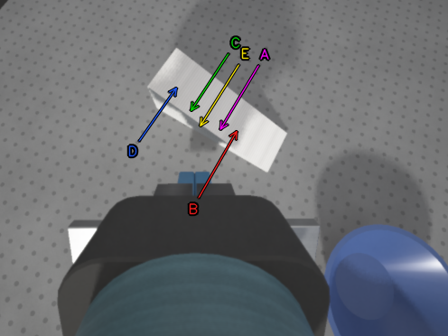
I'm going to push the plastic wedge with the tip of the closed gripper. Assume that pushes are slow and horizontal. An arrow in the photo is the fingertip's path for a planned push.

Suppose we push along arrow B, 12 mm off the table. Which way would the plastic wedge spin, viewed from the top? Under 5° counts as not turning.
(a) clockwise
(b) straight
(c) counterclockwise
c
